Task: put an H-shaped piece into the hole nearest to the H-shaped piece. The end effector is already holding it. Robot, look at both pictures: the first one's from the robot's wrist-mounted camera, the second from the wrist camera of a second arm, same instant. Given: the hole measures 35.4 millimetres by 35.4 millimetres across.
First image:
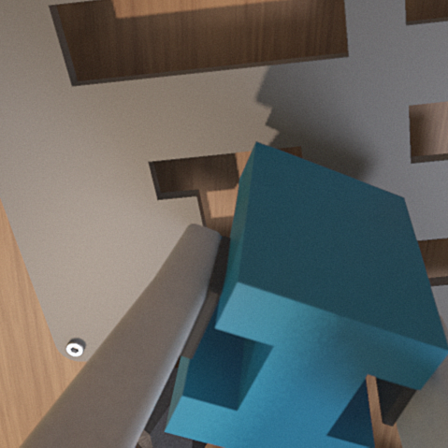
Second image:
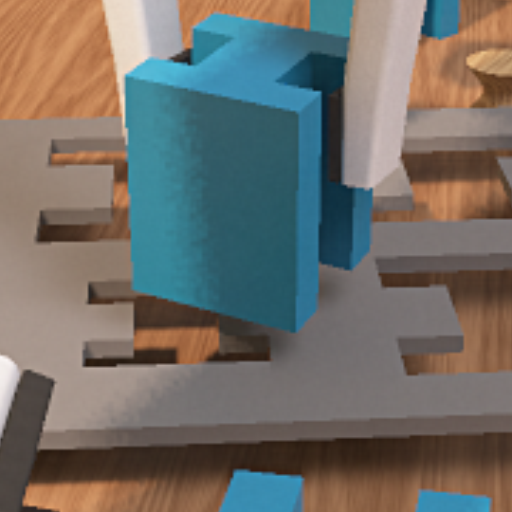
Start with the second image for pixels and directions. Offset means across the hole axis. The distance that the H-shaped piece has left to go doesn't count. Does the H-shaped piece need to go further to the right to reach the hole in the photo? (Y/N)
N
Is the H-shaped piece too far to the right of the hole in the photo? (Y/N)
Y
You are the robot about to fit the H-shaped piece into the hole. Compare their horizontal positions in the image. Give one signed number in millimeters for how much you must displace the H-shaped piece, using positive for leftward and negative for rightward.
+15.5 mm
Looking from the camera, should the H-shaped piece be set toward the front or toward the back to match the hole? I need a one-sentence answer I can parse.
It should be set toward the front.
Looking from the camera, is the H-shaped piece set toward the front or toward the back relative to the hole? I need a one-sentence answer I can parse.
It is set toward the back.
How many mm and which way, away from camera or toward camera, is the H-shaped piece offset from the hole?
1.5 mm away from the camera.
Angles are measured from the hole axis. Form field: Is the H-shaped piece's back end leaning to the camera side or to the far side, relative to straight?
The back end leans 4° to the camera side.
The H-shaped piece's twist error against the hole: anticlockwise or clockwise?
The twist error is clockwise.
